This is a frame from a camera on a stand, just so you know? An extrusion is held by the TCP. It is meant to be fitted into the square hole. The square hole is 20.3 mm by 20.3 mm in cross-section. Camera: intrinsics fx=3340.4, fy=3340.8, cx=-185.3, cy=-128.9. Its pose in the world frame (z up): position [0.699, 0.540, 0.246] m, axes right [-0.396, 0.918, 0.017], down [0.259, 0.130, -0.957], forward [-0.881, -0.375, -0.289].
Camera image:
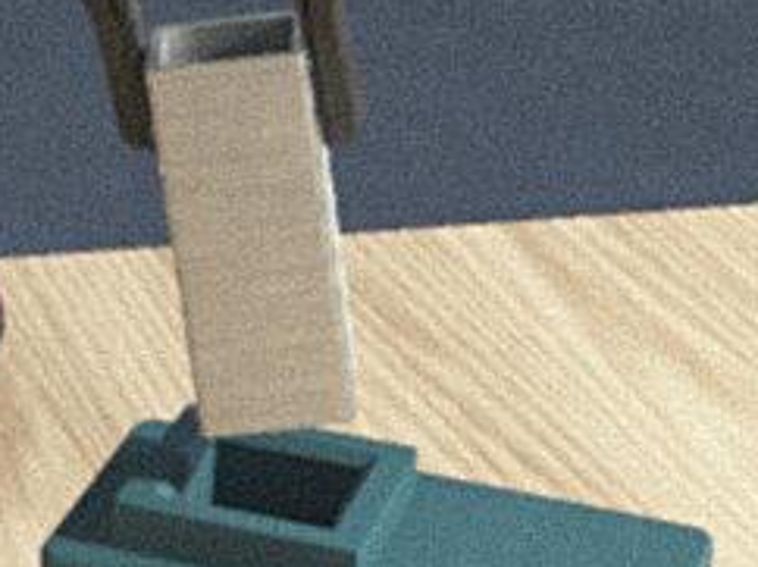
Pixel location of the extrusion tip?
(279, 399)
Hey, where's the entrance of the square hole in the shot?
(269, 473)
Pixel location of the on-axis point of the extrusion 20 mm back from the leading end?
(258, 254)
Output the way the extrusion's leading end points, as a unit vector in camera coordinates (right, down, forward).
[0.17, 0.96, 0.21]
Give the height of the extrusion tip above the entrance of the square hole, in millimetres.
9
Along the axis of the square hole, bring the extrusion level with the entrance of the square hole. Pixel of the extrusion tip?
(275, 464)
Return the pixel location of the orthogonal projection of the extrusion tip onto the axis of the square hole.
(273, 407)
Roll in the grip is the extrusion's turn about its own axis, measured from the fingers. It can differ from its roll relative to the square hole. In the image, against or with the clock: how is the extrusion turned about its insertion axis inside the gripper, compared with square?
against the clock
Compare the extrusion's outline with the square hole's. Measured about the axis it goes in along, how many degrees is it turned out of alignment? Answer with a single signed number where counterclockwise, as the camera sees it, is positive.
+15 degrees
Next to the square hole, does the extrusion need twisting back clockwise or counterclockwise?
clockwise
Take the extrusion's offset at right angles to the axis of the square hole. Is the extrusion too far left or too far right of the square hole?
right
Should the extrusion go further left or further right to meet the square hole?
left
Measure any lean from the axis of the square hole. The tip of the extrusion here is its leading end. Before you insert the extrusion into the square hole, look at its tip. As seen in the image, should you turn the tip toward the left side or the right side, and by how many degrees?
The left side, 11 degrees
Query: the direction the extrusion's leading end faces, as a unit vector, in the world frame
[0.00, 0.20, -0.98]
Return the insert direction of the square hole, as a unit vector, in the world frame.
[0.00, 0.00, -1.00]
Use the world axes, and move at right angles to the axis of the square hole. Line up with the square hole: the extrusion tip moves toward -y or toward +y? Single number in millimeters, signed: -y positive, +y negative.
0
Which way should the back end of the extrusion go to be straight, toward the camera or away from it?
Toward the camera, by 3°.
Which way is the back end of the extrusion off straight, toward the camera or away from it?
Away from the camera, by 3°.
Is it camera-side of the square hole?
No.
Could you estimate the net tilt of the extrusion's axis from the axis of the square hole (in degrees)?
11
